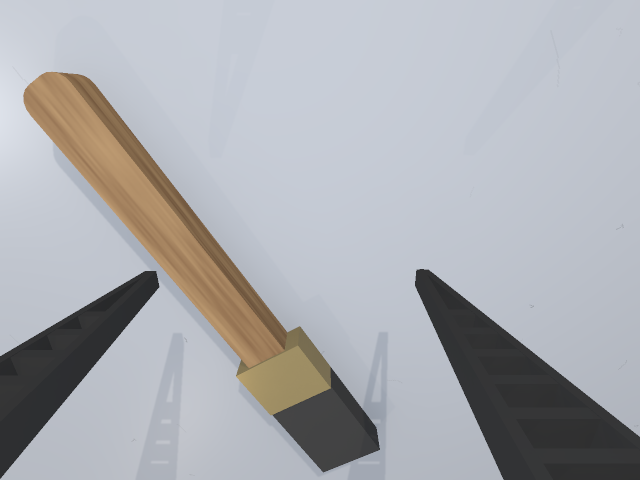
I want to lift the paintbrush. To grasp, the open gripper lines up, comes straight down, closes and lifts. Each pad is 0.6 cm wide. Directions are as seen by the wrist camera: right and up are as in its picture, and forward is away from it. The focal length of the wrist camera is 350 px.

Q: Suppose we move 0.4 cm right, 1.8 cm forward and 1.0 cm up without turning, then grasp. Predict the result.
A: A finger hits the paintbrush on the way in.

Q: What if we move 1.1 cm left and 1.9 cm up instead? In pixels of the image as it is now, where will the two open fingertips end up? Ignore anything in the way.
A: (123, 218) and (381, 216)

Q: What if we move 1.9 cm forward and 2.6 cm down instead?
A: (181, 343) and (402, 342)

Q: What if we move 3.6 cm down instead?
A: (158, 389) and (415, 389)

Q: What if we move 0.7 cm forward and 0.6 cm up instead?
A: (167, 258) and (409, 256)
